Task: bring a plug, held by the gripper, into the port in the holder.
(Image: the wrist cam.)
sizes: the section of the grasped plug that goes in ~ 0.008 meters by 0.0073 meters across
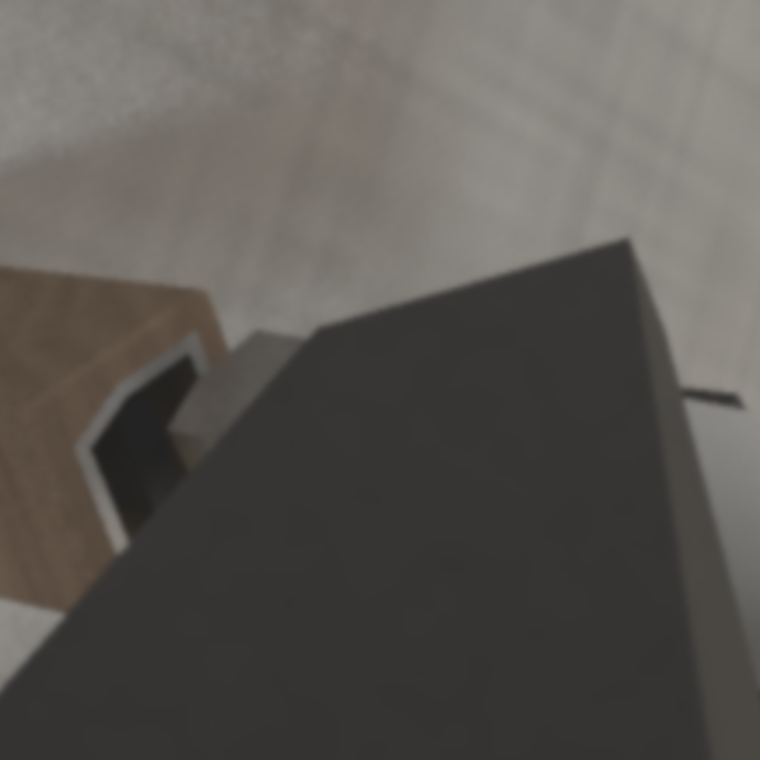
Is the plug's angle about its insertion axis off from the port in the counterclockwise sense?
Yes.
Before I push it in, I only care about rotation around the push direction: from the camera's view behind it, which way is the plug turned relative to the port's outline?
Counterclockwise
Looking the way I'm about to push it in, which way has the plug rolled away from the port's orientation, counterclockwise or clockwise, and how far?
Counterclockwise, 6°.
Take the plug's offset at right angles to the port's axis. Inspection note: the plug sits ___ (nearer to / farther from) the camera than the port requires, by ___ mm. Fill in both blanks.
Farther from, 2.6 mm
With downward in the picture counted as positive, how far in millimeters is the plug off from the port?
-2.1 mm
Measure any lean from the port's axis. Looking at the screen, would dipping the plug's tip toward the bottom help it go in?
Yes
